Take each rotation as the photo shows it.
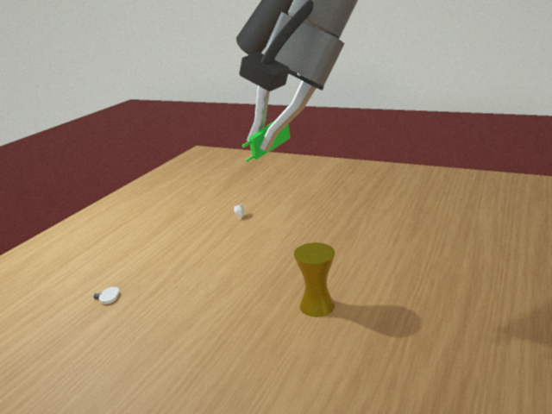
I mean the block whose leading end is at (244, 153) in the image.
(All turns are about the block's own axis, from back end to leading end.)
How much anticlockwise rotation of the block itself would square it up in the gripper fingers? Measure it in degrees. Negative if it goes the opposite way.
-16.2
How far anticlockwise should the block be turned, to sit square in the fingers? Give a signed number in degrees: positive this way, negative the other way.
-16.2
